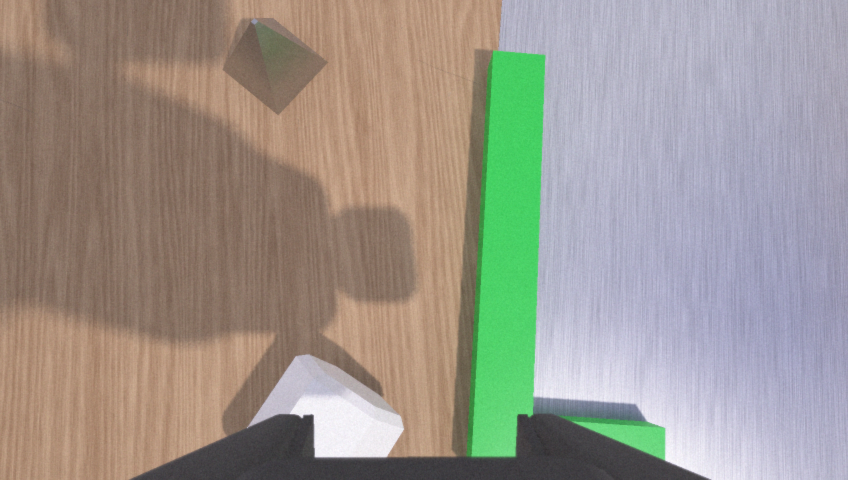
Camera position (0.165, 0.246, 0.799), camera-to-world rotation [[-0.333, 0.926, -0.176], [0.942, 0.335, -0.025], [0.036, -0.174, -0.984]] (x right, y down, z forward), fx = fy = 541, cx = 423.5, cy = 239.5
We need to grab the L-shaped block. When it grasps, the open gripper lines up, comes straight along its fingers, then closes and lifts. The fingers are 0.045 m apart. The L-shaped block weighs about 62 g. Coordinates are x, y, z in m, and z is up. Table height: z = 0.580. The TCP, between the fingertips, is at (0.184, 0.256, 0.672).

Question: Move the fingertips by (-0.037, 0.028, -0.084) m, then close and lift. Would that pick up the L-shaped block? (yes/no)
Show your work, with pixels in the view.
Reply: Open fingertips: (454, 326) and (570, 327)
Their height above the table: 0.009 m
Way in: clear.
The fingers overlap it by 0.008 m from their tips.
Width at the pads: 0.021 m
Once gripped, the pads press on it head-on.
Weight: about 62 g
Center of mass: (525, 296)
The pads can hold that.
Answer: yes

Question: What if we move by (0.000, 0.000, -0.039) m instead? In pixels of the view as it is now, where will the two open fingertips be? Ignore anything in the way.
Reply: (336, 411) and (488, 410)

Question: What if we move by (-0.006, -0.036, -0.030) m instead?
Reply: (218, 351) and (379, 351)

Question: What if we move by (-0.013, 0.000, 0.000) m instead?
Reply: (336, 377) and (533, 377)

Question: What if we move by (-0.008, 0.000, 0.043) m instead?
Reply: (289, 430) and (590, 429)

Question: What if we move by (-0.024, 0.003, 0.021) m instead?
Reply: (356, 337) and (588, 338)

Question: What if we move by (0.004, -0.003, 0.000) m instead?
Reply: (295, 447) and (498, 446)

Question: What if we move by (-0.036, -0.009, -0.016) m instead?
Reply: (340, 278) and (510, 279)
